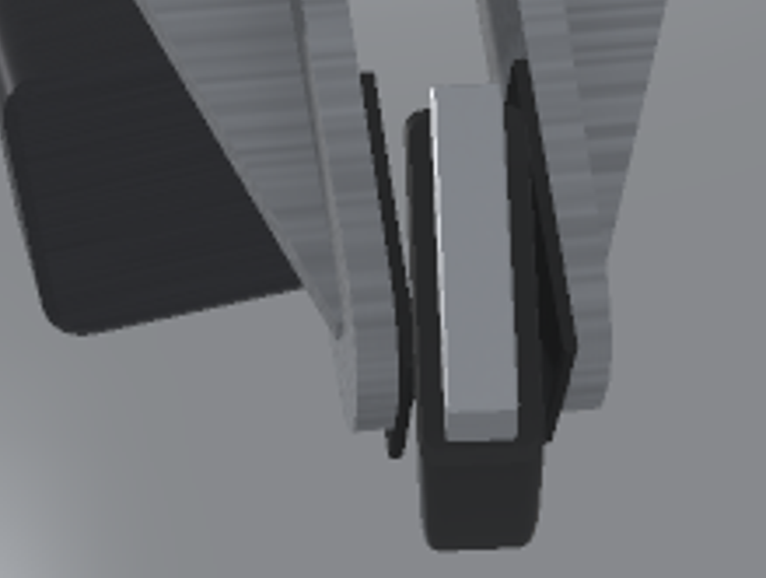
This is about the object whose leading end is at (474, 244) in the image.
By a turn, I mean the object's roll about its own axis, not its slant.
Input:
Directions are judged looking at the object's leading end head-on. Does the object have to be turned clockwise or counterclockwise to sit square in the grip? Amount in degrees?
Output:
Counterclockwise, 5°
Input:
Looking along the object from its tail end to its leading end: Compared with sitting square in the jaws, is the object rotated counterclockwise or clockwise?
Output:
Counterclockwise
